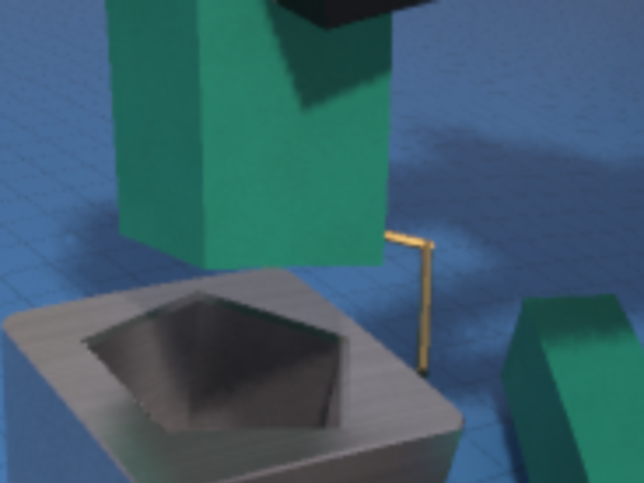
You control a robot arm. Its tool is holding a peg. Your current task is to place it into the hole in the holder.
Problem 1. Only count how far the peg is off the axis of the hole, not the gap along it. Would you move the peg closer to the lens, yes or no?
Yes
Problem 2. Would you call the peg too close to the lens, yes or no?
No
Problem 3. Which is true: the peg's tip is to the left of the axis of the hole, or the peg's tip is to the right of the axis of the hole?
right
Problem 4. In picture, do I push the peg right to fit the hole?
No
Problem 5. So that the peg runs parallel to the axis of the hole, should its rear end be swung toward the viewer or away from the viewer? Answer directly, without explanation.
toward
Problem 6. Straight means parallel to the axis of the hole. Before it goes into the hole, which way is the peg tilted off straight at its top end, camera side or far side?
Far side
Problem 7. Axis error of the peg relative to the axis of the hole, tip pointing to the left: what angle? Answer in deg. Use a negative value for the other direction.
-7
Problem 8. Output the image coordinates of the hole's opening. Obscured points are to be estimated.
(229,359)
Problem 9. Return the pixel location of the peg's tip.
(261,236)
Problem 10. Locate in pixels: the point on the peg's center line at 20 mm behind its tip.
(261,88)
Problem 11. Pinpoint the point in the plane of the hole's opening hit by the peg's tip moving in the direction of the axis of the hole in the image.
(248,340)
